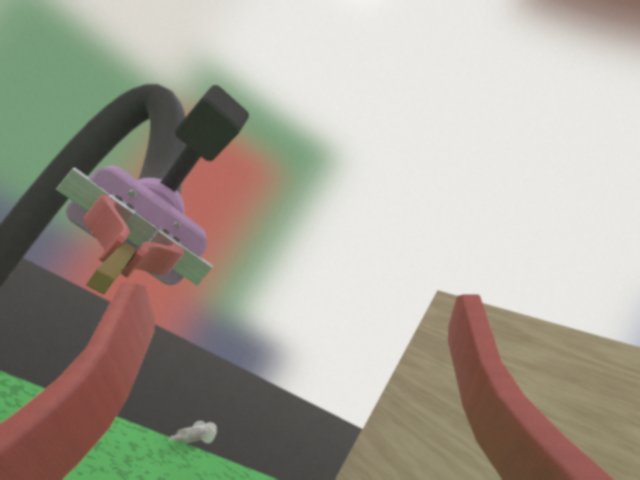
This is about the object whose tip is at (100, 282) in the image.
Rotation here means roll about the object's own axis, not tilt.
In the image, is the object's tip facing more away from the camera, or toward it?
Toward
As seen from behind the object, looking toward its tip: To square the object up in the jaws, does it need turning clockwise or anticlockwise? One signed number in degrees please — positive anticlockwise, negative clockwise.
4.6
